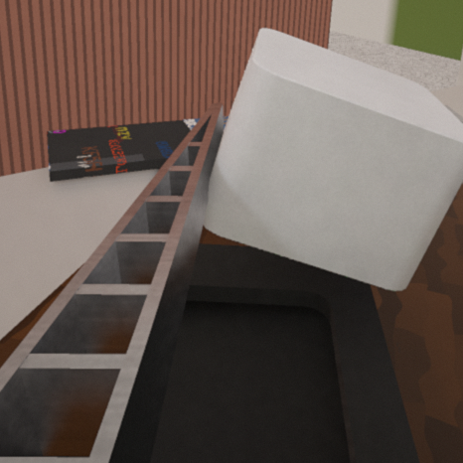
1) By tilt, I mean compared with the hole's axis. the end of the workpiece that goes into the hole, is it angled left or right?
left
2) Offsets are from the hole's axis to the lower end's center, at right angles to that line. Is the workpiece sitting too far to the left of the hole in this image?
No
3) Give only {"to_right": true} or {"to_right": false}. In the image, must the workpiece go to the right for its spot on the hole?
{"to_right": false}
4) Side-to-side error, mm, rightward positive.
19 mm
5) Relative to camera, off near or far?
Far
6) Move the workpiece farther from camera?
No
